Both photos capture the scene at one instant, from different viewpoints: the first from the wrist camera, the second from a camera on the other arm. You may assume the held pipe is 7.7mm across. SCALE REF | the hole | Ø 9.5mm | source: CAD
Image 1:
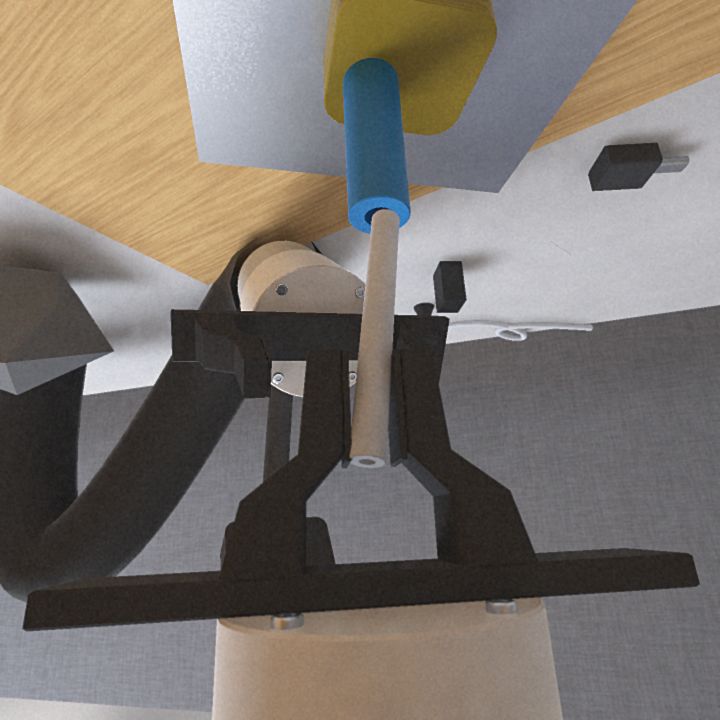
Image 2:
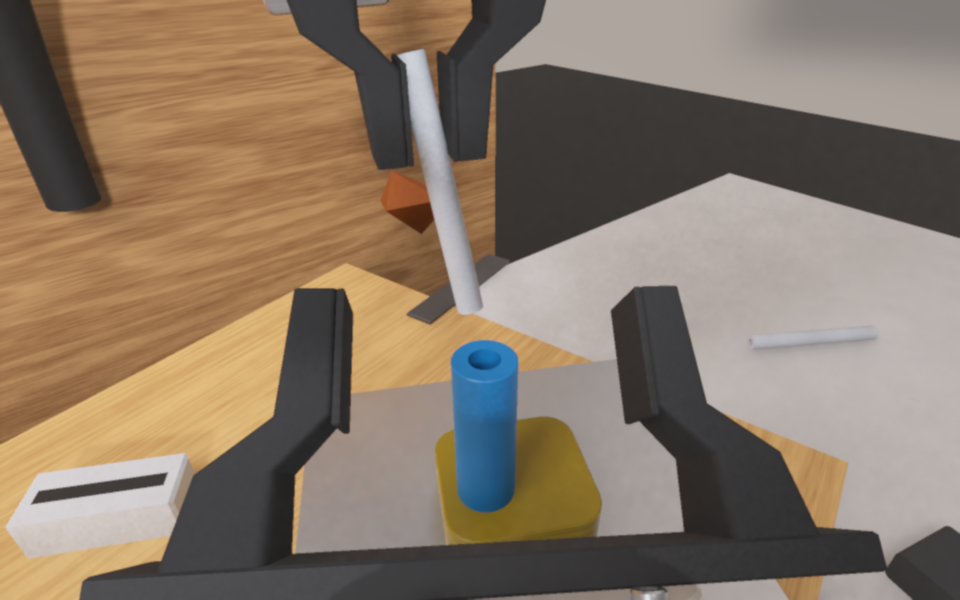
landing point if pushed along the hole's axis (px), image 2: (471, 335)

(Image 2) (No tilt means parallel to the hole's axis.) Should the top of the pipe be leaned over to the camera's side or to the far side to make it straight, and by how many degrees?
To the camera's side, 9 degrees.
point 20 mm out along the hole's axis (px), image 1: (383, 274)
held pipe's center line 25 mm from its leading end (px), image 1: (380, 289)
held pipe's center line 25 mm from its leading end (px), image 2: (451, 227)

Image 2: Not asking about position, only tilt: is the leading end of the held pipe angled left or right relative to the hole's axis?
right

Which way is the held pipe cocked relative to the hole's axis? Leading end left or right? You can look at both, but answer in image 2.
right
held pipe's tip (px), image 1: (385, 220)
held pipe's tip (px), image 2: (470, 308)
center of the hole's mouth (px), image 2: (484, 359)
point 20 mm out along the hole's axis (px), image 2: (483, 299)
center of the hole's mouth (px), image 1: (379, 216)

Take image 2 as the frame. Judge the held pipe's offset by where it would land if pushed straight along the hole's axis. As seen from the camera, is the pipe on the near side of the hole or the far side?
far

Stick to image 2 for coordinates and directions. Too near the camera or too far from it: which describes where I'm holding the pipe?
Too far from it.
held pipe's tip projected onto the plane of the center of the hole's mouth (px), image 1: (383, 190)
